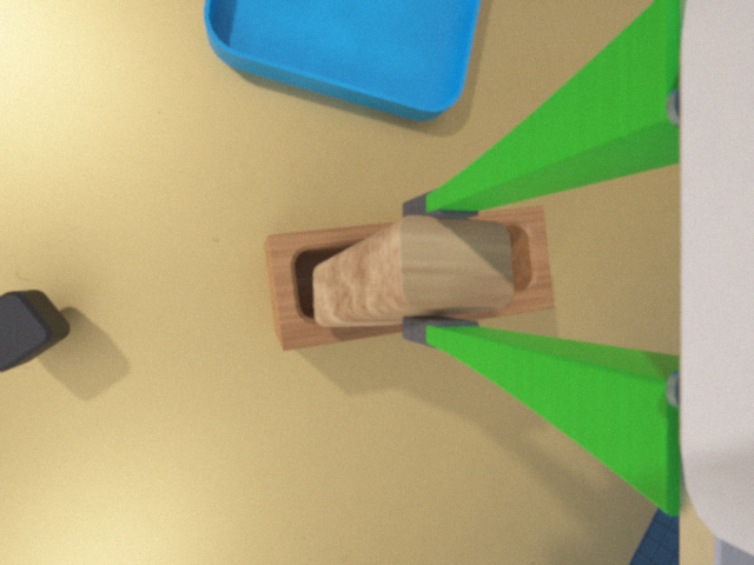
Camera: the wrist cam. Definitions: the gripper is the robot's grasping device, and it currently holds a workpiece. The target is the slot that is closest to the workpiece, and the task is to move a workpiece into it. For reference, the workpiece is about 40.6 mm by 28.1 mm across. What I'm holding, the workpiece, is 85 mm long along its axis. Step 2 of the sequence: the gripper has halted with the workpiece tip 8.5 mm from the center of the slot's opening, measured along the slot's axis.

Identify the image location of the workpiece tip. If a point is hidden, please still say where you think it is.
[356, 295]

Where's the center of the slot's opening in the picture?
[346, 280]

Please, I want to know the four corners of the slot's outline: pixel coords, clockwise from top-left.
[292, 250], [388, 239], [397, 308], [302, 322]

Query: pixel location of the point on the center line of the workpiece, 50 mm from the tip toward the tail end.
[407, 279]

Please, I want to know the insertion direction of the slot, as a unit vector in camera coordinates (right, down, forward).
[-0.23, -0.01, 0.97]

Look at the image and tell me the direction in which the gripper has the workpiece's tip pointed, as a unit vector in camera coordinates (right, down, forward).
[-0.40, 0.14, 0.91]

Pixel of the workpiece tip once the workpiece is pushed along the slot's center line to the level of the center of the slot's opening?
[353, 294]

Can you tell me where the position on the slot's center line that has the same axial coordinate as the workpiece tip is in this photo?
[349, 280]

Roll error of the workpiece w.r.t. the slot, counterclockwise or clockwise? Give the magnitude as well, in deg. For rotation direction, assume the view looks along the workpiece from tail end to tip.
clockwise, 7.5°

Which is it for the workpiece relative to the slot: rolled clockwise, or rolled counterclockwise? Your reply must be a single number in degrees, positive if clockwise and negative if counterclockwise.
7.5

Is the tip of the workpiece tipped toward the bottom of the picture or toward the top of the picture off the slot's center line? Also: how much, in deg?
down, 8.6°

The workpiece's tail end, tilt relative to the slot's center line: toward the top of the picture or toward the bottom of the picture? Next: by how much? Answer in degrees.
up, 8.6°

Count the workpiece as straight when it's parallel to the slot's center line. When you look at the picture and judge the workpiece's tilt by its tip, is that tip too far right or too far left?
The tip is too far left.

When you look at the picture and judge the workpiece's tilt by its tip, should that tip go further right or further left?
The tip should go further right.

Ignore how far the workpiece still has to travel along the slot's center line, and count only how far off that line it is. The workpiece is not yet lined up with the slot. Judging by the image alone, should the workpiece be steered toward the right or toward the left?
Toward the left

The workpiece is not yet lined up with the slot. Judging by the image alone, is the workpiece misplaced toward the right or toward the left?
Toward the right

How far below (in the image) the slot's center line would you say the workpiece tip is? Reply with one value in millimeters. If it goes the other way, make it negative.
6.5

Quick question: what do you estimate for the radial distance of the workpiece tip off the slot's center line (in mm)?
7.3 mm
